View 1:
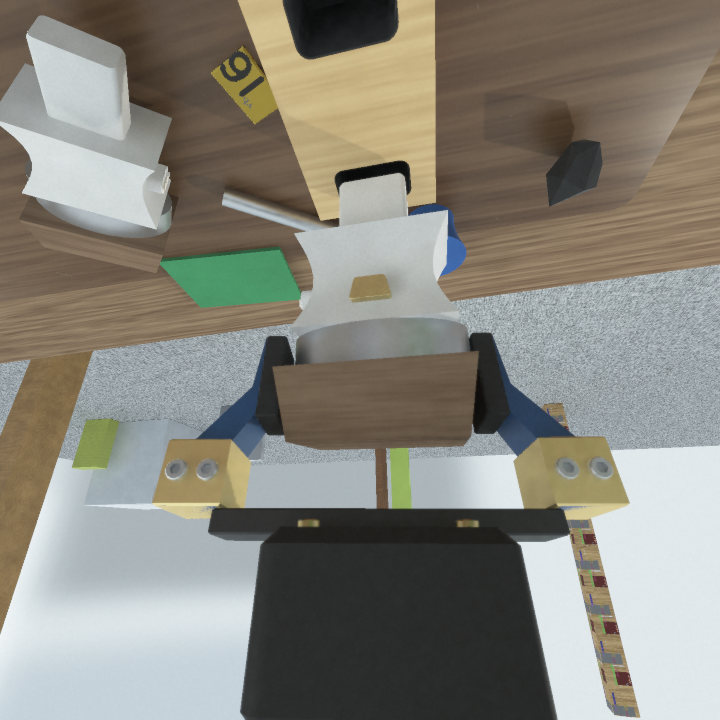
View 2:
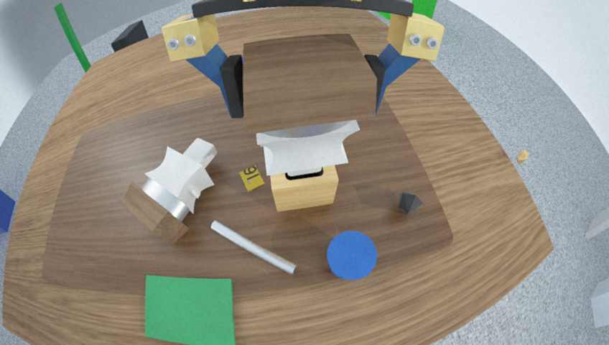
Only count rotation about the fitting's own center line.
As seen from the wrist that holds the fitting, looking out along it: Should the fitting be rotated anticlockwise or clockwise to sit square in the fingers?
Clockwise
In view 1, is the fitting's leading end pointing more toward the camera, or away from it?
Away
